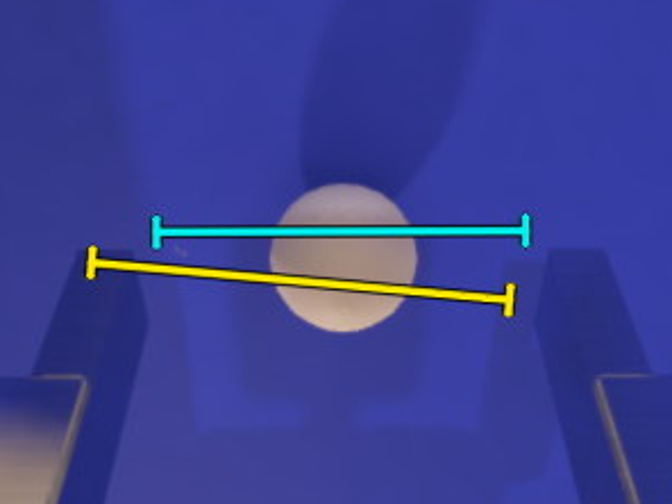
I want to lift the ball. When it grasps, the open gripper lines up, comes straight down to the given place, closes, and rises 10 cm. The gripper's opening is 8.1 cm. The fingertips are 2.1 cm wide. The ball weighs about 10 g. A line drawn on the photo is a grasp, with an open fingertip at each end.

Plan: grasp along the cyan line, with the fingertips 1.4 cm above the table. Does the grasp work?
Yes.
